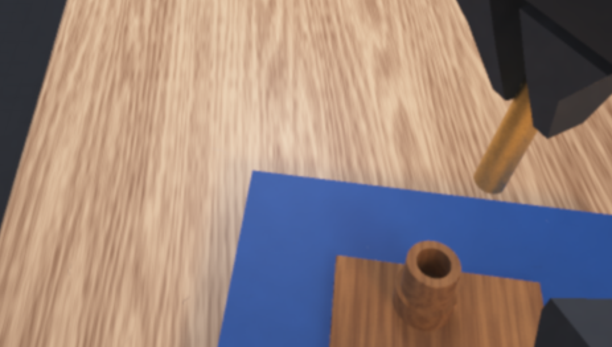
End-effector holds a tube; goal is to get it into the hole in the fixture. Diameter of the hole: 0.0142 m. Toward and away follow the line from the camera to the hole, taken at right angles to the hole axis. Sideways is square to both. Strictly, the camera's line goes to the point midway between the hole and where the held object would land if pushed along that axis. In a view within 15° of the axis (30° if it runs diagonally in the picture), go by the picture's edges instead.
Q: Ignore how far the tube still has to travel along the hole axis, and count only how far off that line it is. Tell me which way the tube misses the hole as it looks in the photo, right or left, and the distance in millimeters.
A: Right, 10.5 millimeters
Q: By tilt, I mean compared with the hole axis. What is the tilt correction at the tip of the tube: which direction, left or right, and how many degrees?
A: Right, 7.2°
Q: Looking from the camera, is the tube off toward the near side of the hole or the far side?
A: Far side
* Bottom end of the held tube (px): [489, 181]
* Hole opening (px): [433, 263]
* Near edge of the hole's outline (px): [429, 277]
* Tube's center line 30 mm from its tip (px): [518, 127]
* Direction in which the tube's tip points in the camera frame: [-0.13, 0.75, 0.65]
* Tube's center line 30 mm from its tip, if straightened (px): [507, 125]
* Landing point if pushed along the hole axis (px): [464, 256]
